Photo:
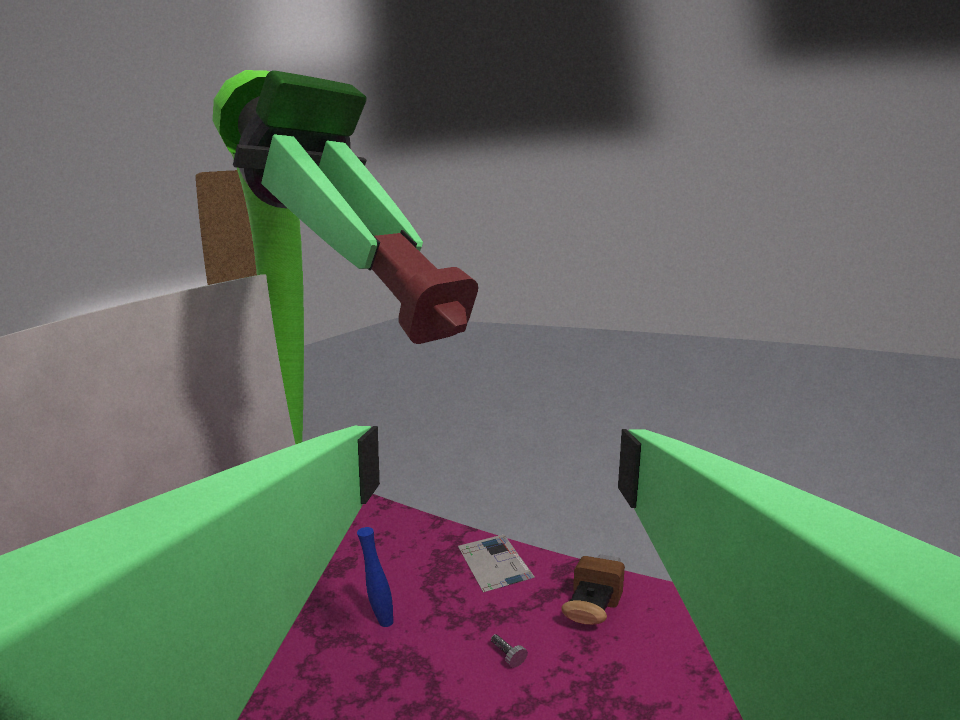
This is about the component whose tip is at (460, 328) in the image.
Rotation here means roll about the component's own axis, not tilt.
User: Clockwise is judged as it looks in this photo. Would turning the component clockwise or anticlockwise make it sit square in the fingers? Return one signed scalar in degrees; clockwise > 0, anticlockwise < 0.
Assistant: 9

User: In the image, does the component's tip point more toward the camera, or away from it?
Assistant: Toward
